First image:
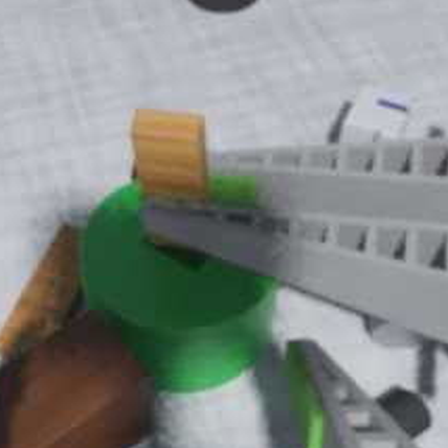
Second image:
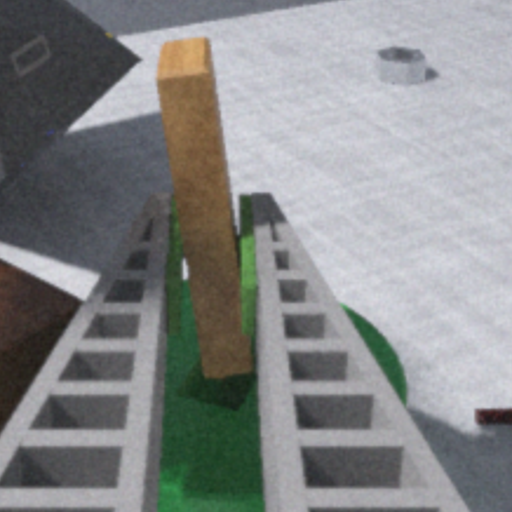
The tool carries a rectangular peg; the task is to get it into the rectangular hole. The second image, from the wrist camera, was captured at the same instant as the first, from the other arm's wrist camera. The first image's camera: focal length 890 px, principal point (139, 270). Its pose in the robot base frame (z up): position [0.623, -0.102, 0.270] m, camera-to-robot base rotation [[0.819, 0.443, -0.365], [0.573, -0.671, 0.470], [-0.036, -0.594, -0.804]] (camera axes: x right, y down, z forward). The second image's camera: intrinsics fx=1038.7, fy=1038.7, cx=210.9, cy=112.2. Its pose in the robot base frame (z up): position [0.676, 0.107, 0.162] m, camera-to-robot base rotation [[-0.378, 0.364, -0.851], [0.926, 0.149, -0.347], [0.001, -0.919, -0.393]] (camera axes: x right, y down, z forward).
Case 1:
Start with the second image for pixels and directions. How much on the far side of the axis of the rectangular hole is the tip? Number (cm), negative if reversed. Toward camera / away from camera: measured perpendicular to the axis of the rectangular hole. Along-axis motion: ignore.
-0.09

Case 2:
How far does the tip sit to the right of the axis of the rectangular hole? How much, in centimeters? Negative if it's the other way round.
-0.03

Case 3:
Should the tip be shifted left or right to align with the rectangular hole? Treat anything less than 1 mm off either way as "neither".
neither

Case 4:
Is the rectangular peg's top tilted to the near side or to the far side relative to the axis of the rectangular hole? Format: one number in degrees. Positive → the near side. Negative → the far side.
-2

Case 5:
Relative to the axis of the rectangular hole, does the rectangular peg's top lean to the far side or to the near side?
Far side

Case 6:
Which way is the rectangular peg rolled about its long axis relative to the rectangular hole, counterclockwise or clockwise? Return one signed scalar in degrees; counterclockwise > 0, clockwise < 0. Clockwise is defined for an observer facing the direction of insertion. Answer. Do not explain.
22

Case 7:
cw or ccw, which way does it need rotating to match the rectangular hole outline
cw

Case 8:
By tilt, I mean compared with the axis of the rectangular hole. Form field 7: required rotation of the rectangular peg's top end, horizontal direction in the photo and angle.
Right, 8°

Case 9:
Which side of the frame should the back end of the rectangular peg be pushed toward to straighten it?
Right

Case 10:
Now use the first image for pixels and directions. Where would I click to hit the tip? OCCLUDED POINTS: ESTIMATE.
(181, 236)

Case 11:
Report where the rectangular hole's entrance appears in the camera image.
(179, 244)

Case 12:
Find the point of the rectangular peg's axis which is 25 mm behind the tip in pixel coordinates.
(176, 193)

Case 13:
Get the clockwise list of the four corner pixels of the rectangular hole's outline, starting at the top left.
(162, 219), (215, 246), (197, 269), (143, 241)

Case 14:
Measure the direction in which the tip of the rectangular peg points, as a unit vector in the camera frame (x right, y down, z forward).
[0.11, 0.49, 0.87]

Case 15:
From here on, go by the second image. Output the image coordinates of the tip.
(228, 349)

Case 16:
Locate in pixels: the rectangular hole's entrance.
(229, 366)

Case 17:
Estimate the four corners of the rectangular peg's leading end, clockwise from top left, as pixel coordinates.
(210, 326), (245, 322), (248, 373), (209, 377)

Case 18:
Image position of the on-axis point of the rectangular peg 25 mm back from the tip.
(210, 231)

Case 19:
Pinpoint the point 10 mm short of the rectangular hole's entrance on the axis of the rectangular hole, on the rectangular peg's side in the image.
(230, 322)

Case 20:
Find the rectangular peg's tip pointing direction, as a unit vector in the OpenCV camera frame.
[0.14, 0.93, 0.35]

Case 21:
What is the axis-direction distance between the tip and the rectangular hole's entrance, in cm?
0.47

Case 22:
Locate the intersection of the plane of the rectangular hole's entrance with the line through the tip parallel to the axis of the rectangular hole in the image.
(228, 369)

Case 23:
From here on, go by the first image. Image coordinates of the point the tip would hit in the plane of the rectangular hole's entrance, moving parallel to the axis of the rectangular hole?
(181, 245)

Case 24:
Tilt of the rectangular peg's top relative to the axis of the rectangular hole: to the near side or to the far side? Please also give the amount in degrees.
7° to the near side

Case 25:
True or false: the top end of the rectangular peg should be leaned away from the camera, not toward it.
True
